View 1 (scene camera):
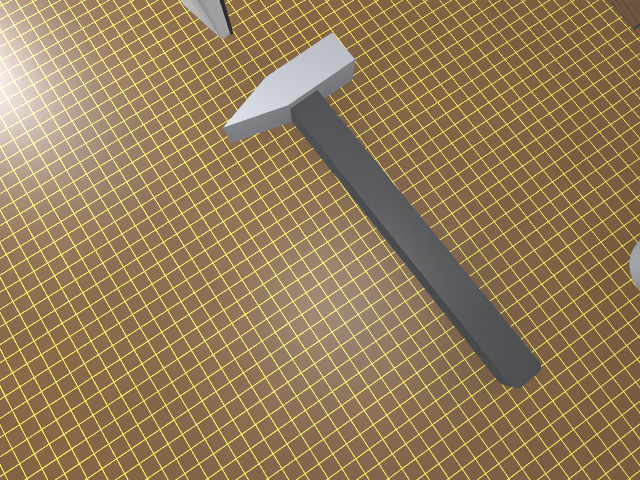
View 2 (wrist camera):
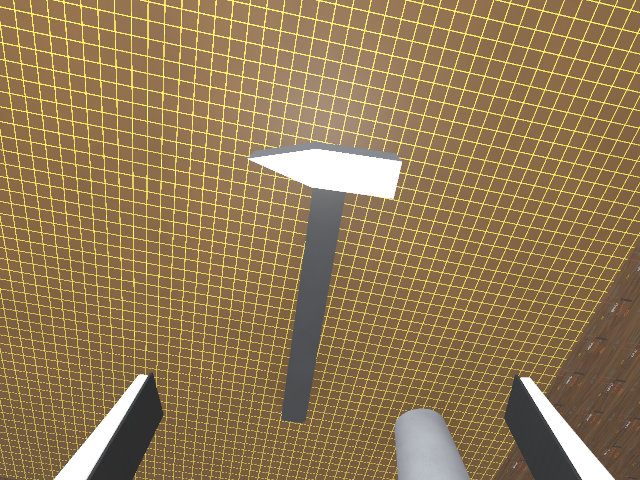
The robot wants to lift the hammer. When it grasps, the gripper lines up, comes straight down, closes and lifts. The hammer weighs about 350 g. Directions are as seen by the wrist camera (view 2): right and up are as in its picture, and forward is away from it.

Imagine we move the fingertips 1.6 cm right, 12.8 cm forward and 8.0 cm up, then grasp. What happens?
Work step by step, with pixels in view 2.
Open fingertips: (269, 187) and (433, 186)
Their height above the table: 1.3 cm
Way in: clear.
The fingers overlap it by 1.1 cm from their tips.
Width at the pads: 5.8 cm
Once gripped, the pads press on it about 10° from head-on.
Weight: about 350 g
Center of mass: (333, 190), 1.0 cm horizontally from the middle of where it's gripped
The pads can hold that.
Answer: It's held firmly, and lifts cleanly.
